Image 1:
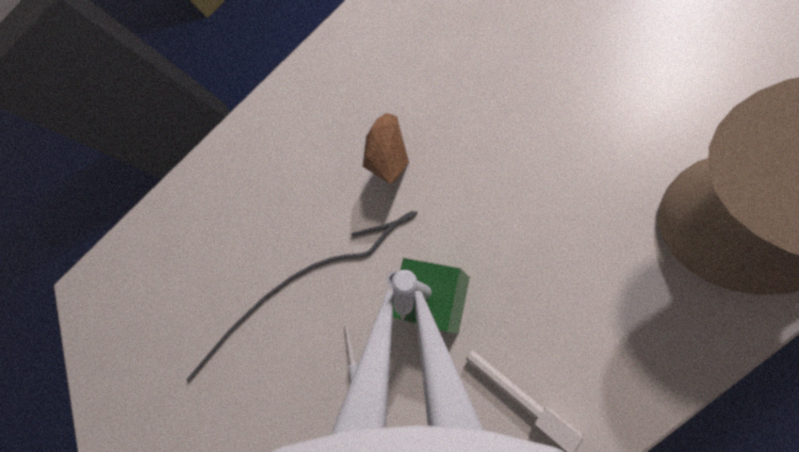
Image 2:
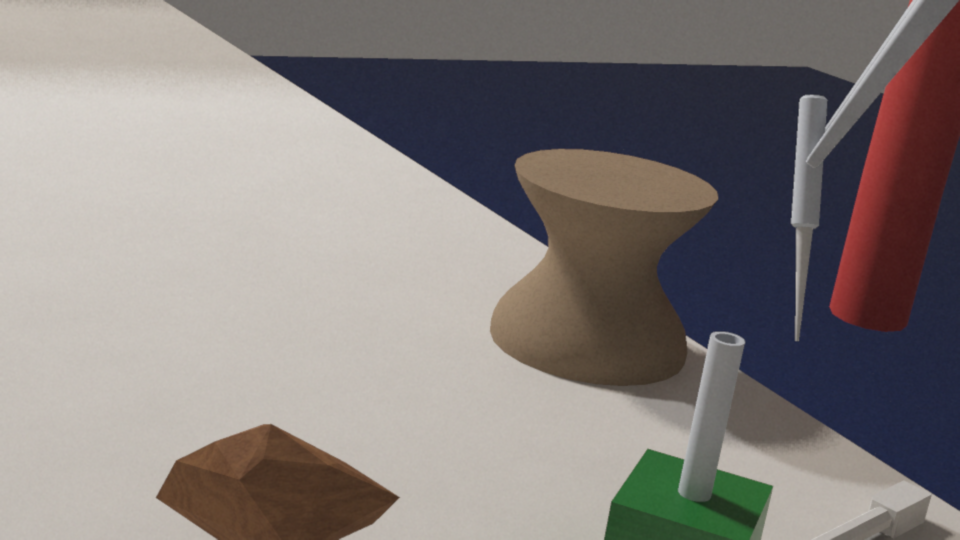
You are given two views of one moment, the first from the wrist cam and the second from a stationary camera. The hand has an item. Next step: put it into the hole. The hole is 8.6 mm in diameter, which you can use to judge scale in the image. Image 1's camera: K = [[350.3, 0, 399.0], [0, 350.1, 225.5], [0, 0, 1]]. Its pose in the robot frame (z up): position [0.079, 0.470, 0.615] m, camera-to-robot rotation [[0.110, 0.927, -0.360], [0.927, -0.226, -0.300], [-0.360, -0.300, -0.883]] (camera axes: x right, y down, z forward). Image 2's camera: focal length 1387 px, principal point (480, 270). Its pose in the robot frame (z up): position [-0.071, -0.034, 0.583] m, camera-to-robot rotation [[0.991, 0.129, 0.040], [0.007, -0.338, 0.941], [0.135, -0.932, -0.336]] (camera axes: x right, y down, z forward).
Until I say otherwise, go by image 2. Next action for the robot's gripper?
Swing the item's tail end 8° right and 20° closer to the camera, pivoting on its tip. Move the item 22.4 mm left and 8.7 mm closer to the camera. Then guide it straight in.
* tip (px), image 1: (402, 319)
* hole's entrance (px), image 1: (395, 279)
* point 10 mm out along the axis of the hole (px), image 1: (388, 277)
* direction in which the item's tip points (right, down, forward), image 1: [0.00, 0.41, 0.91]
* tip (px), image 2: (797, 340)
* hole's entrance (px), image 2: (727, 338)
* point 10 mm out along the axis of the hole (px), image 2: (733, 311)
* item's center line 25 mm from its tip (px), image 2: (802, 266)
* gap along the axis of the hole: 1.4 mm
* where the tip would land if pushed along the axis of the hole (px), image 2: (796, 344)
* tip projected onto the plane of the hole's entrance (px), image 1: (403, 319)
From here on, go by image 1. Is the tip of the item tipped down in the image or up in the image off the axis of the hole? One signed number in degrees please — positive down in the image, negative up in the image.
12
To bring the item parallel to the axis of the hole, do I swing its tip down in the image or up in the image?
up
